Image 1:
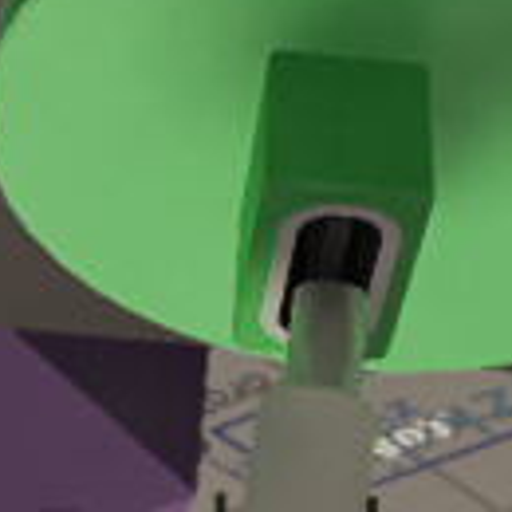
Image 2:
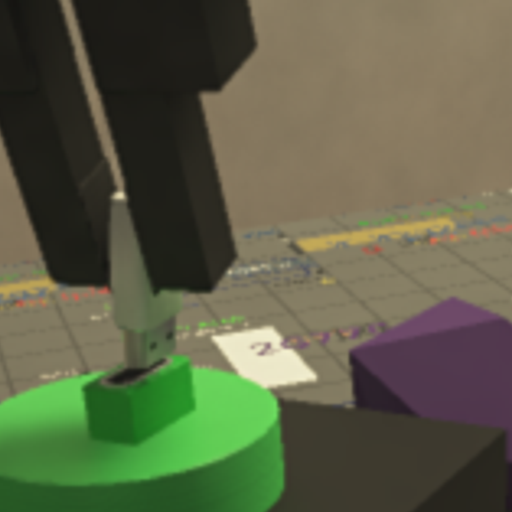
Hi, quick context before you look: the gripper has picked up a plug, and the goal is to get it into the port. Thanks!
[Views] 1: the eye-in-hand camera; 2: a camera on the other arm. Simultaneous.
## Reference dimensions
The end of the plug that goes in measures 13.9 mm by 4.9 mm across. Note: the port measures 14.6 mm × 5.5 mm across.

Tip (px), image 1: (330, 334)
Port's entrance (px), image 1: (328, 279)
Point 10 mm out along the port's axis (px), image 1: (326, 433)
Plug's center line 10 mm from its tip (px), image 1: (311, 487)
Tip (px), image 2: (150, 357)
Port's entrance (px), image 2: (136, 370)
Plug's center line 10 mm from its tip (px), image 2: (148, 303)
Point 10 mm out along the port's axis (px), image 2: (128, 315)
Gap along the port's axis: 0.4 mm
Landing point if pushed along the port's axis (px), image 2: (151, 360)
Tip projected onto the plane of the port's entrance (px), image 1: (330, 327)

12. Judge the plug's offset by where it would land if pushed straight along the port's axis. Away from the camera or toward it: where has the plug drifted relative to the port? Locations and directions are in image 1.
Away from it

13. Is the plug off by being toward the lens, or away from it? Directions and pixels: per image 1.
Away from the lens, 5.9 mm.

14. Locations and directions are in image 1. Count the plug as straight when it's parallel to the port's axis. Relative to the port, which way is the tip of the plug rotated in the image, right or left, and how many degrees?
Right, 6 degrees

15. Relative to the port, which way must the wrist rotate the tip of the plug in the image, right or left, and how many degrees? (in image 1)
Left, 6 degrees

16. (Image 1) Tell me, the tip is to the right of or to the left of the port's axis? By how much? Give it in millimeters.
Right, 0.1 mm

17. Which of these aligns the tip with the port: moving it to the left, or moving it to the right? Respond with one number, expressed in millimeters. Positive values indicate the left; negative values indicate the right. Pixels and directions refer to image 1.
+0.1

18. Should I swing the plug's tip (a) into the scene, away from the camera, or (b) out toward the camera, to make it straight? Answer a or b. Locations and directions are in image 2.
b

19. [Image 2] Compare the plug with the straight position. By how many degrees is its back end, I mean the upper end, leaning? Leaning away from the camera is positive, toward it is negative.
-2°
